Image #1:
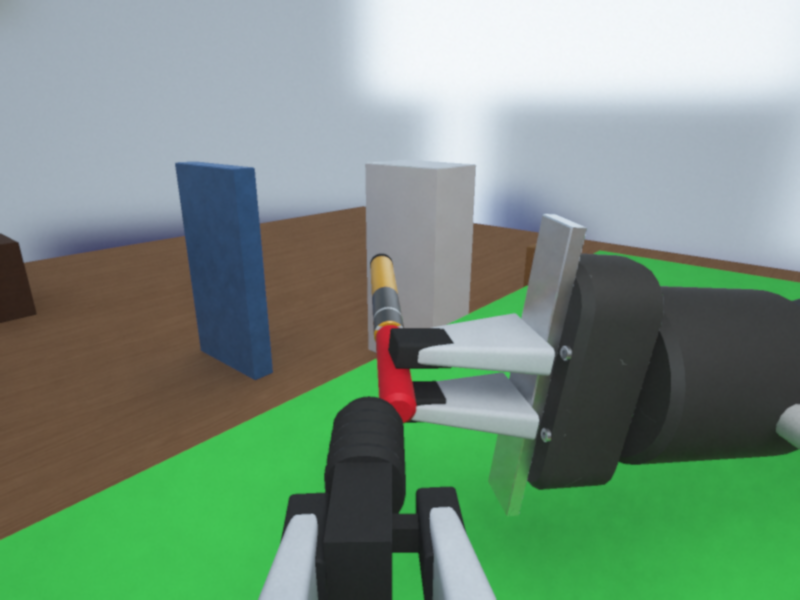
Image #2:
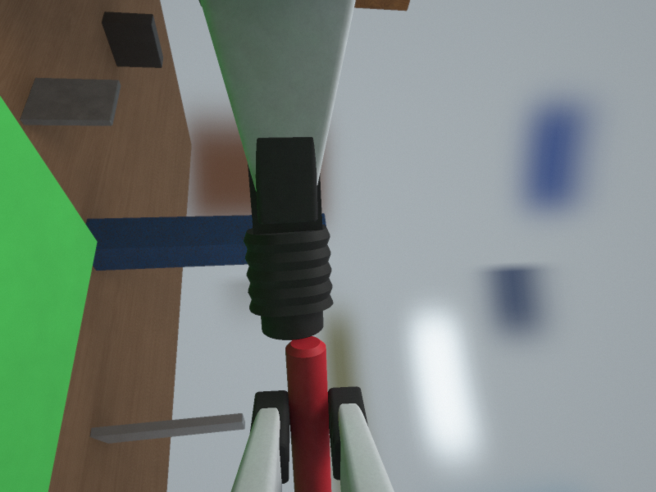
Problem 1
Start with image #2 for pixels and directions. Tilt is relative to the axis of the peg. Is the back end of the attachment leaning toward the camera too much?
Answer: No
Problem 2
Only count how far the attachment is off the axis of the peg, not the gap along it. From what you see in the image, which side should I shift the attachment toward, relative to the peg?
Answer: The right
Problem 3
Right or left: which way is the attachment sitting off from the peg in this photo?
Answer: left
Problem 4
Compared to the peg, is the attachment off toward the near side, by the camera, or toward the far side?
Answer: Toward the far side, 9.0 mm.
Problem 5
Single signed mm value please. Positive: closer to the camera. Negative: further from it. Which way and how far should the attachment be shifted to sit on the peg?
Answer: 9.0
